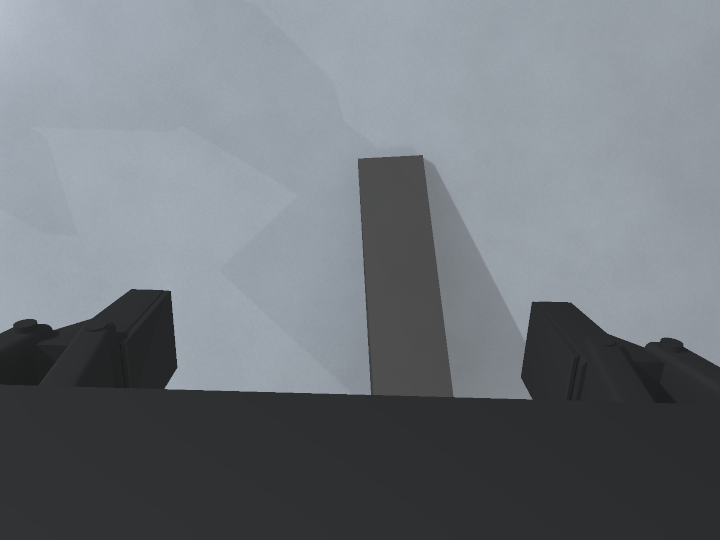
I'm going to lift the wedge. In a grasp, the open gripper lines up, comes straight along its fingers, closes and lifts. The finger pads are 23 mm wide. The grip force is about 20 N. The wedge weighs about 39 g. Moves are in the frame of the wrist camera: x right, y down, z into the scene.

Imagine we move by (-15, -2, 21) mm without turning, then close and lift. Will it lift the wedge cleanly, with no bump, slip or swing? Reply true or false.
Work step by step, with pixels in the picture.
Open fingertips: (148, 316) and (458, 325)
Their height above the table: 17 mm
Way in: clear.
The fingers overlap it by 27 mm from their tips.
Width at the pads: 21 mm
Once gripped, the pads press on it head-on.
Weight: about 39 g
Center of mass: (402, 324)
The pads can hold that.
Answer: true
